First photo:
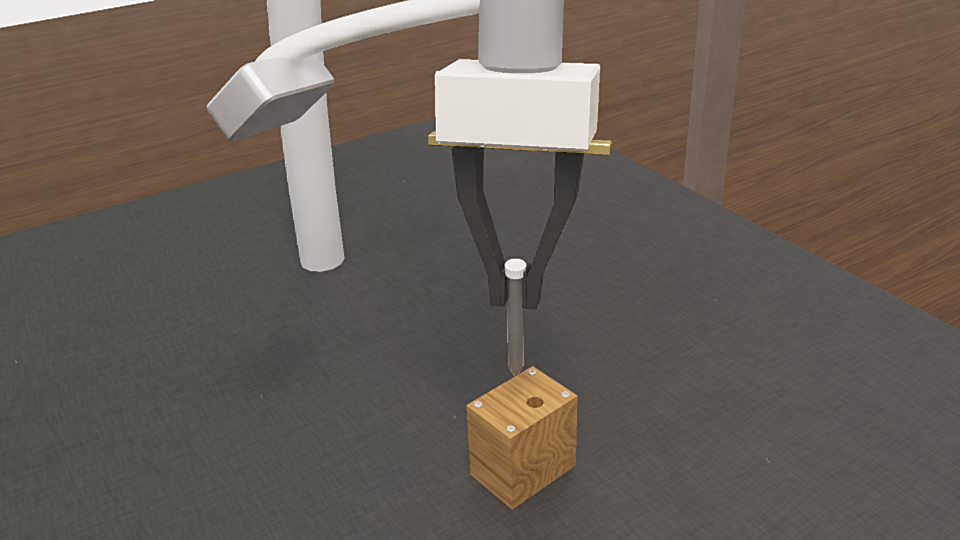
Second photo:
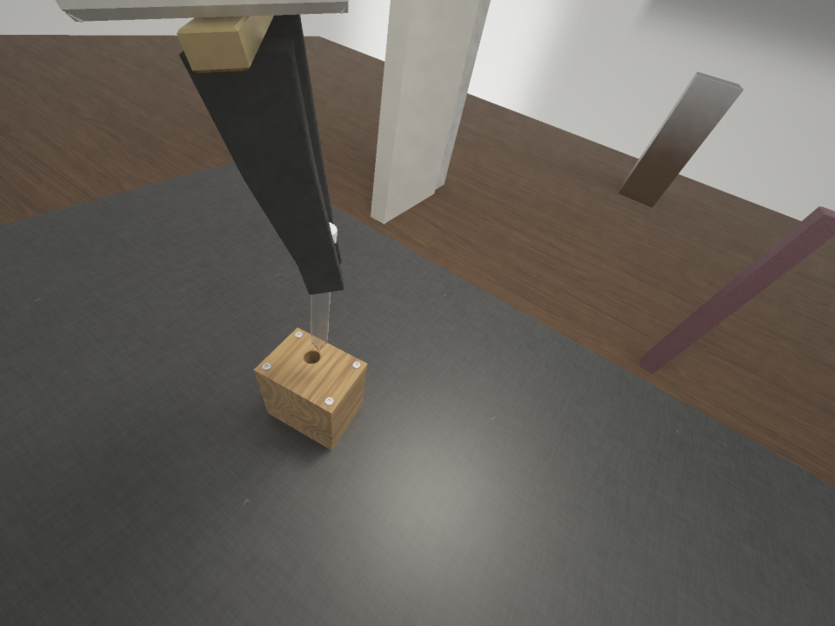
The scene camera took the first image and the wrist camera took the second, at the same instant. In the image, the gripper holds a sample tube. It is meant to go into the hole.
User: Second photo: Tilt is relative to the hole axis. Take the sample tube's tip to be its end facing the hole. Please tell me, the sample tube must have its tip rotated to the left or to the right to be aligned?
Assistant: To the right.
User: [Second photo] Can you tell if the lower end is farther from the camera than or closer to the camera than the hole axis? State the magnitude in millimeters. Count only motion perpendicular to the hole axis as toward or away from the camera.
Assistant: closer, 11.7 mm
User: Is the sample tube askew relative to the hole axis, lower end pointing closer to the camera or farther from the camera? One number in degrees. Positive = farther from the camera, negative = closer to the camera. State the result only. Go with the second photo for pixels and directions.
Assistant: -1
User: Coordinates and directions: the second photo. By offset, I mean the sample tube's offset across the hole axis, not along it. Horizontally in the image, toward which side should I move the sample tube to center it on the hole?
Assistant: The left.
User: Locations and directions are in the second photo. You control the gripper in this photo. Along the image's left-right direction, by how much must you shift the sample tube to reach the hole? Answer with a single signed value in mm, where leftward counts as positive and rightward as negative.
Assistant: +4.6 mm
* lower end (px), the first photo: (515, 375)
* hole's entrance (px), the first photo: (535, 401)
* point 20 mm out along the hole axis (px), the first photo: (534, 377)
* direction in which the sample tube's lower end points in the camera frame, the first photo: [0.02, 0.82, 0.57]
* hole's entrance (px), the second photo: (312, 356)
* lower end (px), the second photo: (318, 348)
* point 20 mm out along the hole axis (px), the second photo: (310, 338)
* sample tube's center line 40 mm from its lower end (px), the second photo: (320, 302)
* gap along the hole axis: 24.0 mm
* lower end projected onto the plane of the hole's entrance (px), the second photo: (320, 369)
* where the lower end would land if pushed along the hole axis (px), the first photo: (516, 404)
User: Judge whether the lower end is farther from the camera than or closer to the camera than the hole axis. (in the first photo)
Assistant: closer
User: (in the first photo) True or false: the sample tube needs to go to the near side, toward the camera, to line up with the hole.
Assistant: False
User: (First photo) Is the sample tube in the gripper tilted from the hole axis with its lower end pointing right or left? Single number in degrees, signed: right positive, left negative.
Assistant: -1
